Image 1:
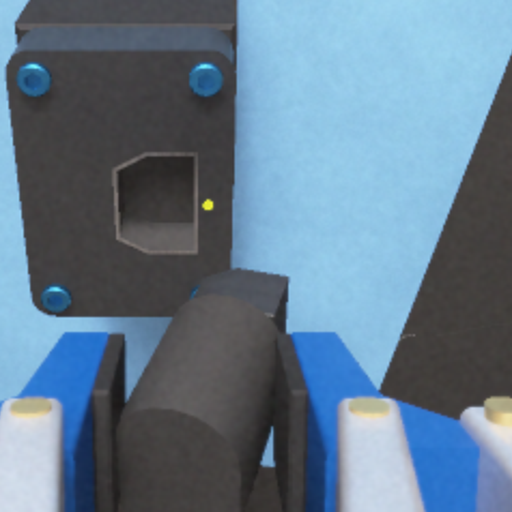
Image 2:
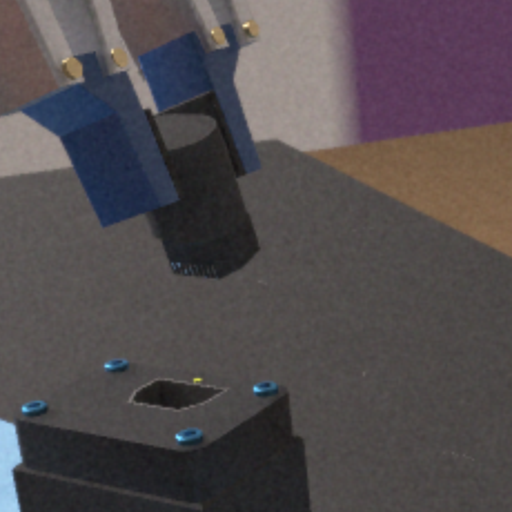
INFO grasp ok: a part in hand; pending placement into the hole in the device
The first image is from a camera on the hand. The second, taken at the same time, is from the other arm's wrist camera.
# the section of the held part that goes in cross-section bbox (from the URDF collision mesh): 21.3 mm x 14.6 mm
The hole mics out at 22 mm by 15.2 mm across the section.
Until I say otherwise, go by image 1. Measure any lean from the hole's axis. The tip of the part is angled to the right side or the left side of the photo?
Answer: It is angled to the right side.

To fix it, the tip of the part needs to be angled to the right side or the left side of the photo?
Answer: It needs to be angled to the left side.

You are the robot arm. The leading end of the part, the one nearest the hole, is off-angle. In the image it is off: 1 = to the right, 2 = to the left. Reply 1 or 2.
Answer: 1

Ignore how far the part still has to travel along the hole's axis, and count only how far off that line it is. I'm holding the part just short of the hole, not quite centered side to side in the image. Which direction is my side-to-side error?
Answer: Rightward.

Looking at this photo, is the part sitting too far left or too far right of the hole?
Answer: It's sitting too far right.

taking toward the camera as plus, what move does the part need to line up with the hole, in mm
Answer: +4.9 mm

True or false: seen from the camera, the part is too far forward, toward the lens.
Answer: False
